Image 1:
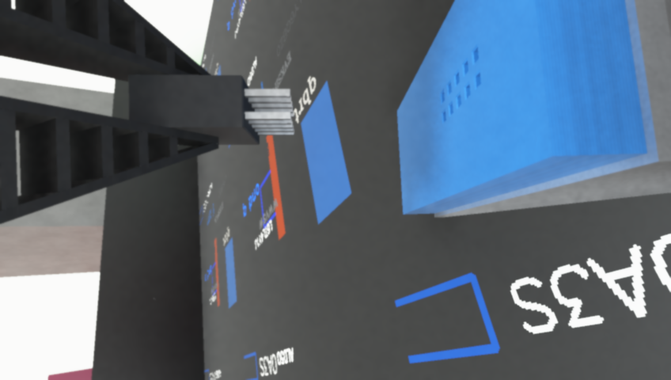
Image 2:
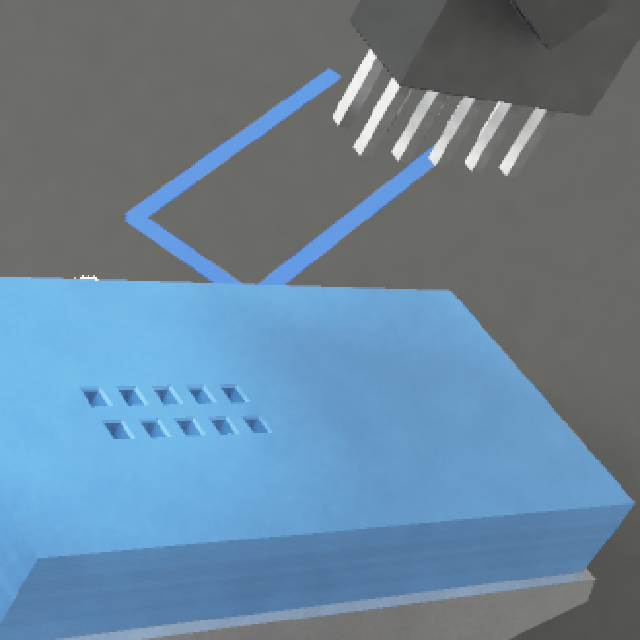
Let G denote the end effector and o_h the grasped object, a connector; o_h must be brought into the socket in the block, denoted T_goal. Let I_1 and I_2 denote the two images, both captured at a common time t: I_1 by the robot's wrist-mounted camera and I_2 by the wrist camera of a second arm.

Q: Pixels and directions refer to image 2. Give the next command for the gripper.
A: Swing the connector's rear end 3 degrees away from the camera, pivoting on its tip. Twist it 7 degrees counterclockwise, as seen from its rear end. Shift the connector 8.0 mm left and 10.3 mm towards the camera. Then guide it straight in.
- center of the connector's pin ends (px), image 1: (292, 114)
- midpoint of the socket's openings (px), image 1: (457, 89)
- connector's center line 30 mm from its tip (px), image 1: (170, 115)
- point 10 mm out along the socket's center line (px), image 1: (412, 90)
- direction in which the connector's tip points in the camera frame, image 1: [1.00, -0.02, 0.07]
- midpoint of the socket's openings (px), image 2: (178, 410)
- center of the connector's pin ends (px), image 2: (426, 147)
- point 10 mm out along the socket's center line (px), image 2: (219, 343)
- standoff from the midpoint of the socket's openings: 37.7 mm
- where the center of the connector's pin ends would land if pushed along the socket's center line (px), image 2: (263, 407)
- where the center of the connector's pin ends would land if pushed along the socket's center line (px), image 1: (439, 111)
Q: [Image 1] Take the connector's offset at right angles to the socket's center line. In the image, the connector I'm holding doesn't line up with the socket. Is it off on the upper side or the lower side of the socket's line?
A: lower
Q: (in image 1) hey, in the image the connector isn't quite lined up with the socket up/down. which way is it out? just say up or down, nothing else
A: down
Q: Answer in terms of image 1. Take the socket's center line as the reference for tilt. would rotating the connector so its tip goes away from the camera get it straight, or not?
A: no
